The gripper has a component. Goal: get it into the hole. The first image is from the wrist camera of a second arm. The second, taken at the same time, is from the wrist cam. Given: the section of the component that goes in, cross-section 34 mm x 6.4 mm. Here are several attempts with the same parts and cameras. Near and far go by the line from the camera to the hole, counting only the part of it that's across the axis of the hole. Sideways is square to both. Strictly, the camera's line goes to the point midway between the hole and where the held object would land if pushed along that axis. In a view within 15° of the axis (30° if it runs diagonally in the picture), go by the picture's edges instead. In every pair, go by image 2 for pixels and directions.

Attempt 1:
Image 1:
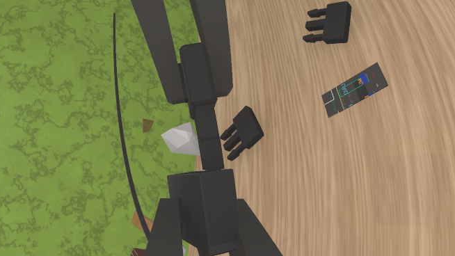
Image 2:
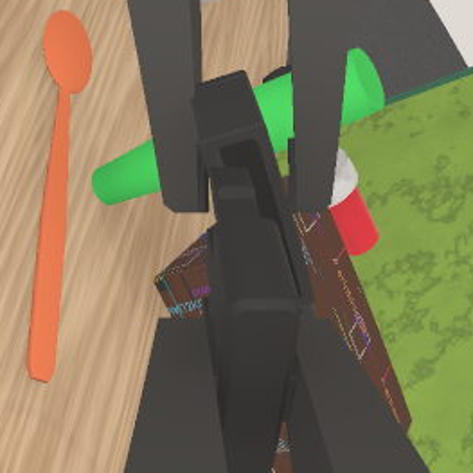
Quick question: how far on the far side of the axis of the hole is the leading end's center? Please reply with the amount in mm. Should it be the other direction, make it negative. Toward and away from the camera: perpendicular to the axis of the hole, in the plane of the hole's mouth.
1

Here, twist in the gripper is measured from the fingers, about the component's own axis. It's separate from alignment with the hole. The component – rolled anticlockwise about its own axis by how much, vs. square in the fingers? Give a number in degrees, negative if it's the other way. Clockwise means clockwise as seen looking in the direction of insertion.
0

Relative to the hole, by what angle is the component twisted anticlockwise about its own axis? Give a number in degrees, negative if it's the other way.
-20

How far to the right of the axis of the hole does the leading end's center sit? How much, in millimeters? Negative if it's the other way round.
-7

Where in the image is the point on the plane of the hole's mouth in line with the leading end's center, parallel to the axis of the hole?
x=223, y=242

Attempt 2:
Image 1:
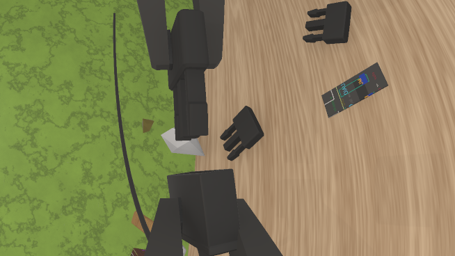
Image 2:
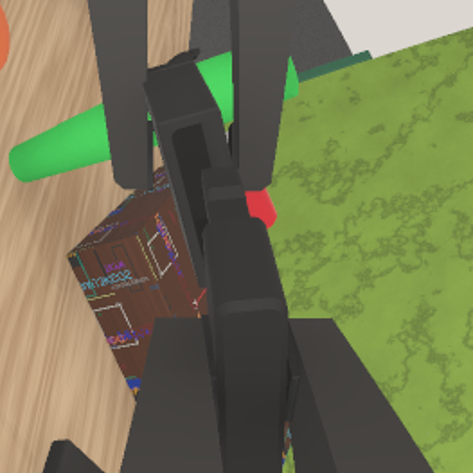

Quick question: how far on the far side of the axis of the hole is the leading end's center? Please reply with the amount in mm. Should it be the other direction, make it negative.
0

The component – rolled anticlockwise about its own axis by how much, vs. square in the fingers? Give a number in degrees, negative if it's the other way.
6

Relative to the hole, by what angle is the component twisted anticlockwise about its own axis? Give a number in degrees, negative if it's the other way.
-8

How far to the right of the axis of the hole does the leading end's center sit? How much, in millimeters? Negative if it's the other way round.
0

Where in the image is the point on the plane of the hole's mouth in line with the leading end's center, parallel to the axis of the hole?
x=209, y=205
